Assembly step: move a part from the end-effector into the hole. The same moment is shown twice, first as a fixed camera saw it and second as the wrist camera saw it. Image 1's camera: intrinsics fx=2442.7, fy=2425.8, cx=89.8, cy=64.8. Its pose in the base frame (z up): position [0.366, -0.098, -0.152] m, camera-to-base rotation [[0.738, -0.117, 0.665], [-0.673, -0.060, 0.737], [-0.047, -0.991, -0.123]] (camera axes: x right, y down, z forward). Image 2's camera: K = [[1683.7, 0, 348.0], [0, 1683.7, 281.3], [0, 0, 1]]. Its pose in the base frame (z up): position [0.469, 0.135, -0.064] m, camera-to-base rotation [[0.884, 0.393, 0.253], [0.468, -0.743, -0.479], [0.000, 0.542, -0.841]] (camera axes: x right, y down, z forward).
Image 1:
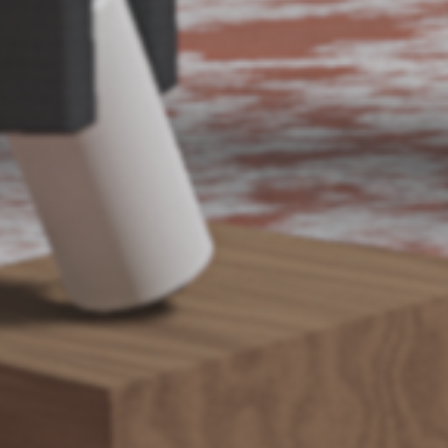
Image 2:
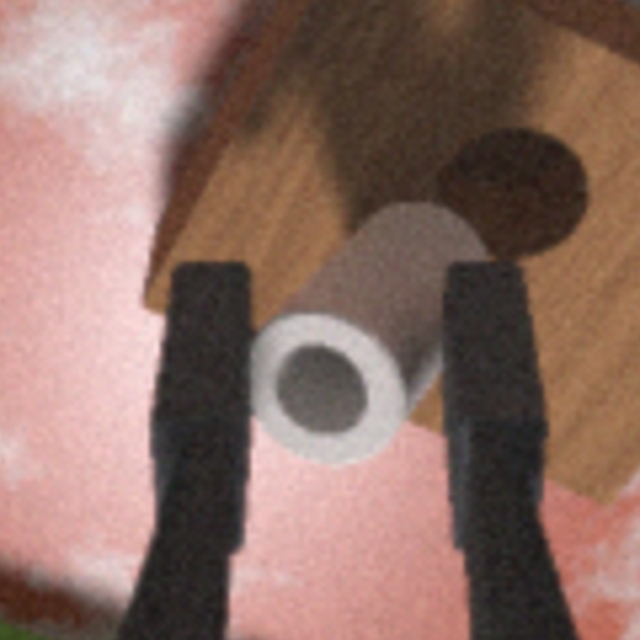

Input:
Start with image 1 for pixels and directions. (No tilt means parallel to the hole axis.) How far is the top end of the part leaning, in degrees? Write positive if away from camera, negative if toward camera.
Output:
-15°
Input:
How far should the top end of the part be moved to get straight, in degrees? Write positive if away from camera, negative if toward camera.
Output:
+15°
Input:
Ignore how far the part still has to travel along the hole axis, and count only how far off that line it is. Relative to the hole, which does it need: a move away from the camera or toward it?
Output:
away
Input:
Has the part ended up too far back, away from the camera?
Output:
No
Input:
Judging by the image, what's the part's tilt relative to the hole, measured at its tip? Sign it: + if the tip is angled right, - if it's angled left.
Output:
16°
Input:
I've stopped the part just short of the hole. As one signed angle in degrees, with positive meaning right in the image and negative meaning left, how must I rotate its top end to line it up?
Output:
16°
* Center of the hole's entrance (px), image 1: (110, 286)
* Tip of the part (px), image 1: (138, 268)
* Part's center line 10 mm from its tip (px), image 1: (103, 174)
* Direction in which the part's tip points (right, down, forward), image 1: [0.32, 0.88, 0.36]
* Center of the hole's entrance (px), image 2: (512, 195)
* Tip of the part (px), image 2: (420, 271)
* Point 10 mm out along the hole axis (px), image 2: (522, 251)
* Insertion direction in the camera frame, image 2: [0.00, -0.54, 0.84]
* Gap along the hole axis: 0.0038 m
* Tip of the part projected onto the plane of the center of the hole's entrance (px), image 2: (418, 250)
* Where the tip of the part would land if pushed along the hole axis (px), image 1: (140, 308)
